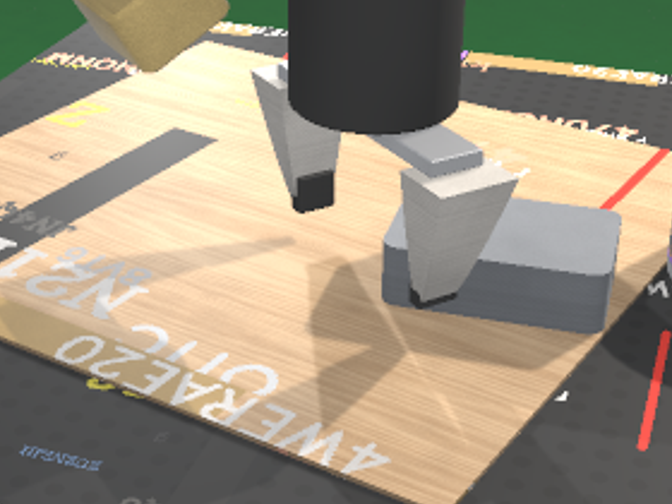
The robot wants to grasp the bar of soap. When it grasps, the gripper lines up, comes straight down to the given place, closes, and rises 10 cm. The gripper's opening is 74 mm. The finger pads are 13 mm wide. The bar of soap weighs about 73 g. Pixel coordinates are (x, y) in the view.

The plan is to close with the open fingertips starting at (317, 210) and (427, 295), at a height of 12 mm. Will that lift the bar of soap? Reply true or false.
false
